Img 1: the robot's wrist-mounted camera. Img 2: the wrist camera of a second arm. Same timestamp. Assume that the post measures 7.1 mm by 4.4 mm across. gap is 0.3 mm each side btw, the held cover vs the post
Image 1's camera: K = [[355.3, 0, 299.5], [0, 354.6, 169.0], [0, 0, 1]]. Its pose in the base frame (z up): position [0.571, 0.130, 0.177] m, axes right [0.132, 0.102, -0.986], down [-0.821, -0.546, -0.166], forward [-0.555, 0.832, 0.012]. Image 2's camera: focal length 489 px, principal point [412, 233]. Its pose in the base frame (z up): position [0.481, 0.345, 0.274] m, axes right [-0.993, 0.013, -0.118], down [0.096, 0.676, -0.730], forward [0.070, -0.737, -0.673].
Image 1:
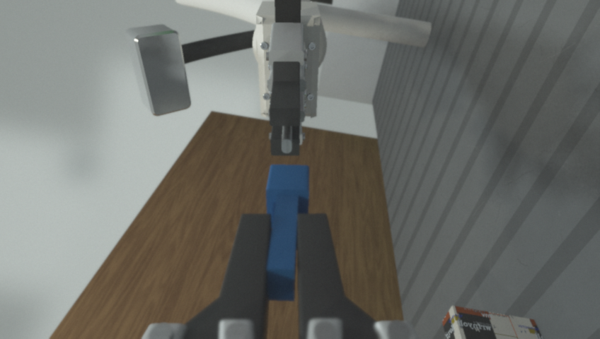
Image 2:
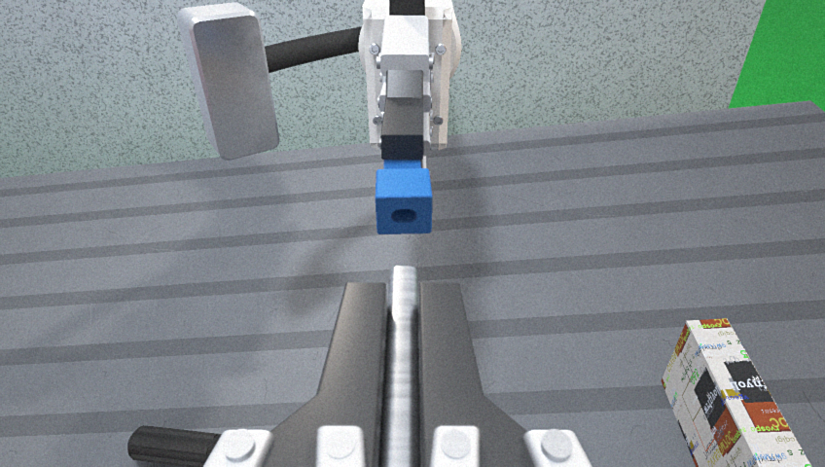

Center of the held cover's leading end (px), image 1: [289, 183]
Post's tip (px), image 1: [286, 146]
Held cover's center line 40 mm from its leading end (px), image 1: [282, 265]
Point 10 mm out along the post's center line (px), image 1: [286, 158]
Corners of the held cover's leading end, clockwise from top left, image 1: [270, 163], [309, 164], [308, 201], [271, 201]
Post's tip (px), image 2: [403, 272]
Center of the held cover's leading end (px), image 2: [404, 216]
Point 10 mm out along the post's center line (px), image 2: [404, 248]
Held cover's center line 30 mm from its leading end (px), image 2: [402, 164]
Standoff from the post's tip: 27.5 mm
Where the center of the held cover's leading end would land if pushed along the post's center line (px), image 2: [402, 278]
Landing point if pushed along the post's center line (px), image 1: [290, 145]
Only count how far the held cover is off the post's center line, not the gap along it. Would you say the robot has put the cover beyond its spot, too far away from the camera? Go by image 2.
Yes
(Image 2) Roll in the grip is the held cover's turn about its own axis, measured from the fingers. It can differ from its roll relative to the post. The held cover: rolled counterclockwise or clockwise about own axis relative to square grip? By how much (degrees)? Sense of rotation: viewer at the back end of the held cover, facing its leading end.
0°
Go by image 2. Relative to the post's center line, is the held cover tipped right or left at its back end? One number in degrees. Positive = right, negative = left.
-2
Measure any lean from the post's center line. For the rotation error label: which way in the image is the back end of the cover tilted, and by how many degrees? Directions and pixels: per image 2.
Left, 2°
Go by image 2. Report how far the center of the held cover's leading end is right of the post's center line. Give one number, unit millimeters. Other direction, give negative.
-0.2
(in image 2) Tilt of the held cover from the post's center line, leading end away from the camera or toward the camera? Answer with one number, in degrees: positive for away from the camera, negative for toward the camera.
2
